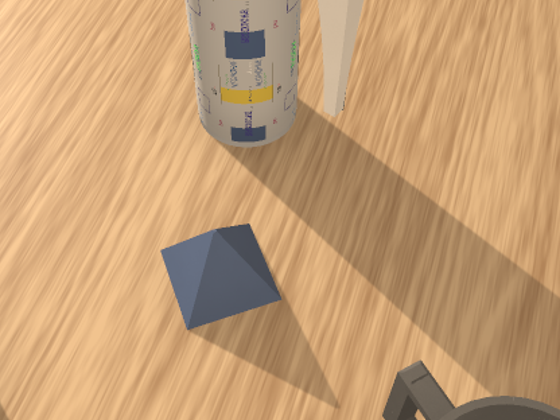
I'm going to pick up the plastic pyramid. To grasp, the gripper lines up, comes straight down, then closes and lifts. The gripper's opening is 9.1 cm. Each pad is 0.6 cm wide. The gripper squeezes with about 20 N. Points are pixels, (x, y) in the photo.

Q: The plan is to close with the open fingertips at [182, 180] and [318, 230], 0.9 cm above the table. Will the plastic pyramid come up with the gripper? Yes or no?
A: No
